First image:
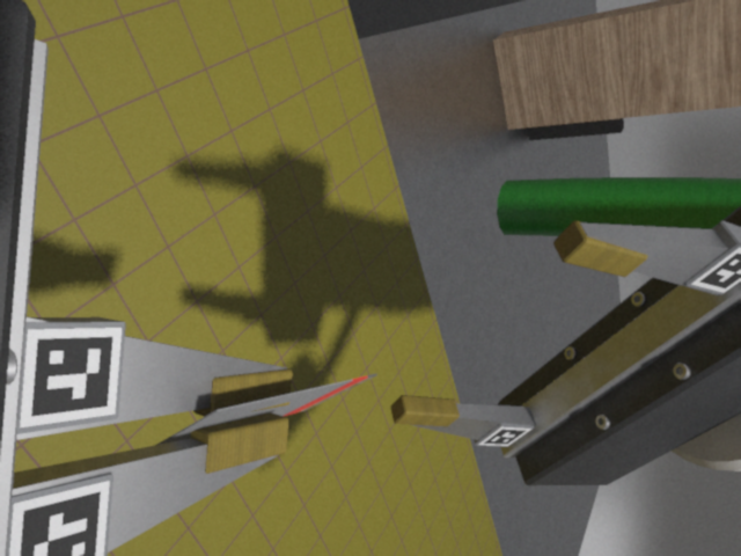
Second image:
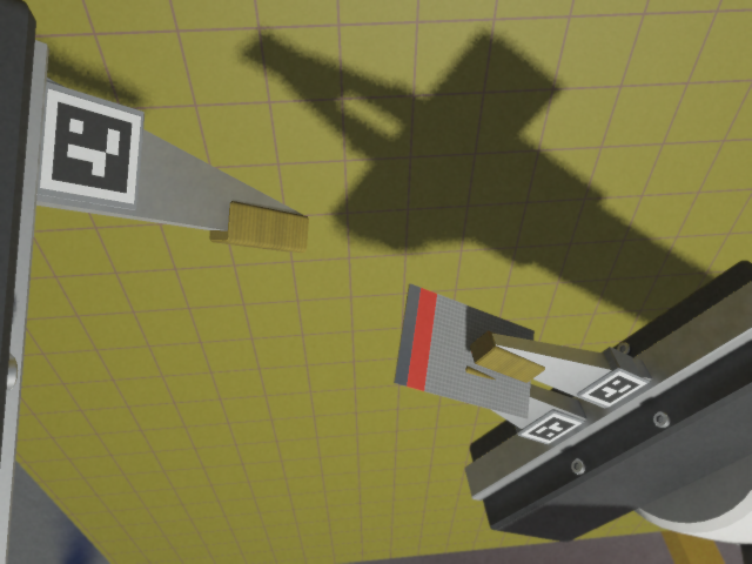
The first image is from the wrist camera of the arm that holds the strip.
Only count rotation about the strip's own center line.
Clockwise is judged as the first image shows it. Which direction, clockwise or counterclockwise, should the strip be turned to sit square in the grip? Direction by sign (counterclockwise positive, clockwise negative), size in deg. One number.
-30
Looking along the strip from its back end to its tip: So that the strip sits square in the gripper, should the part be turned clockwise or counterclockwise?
clockwise
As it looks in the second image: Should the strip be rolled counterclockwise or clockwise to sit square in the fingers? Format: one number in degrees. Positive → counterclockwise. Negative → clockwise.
30
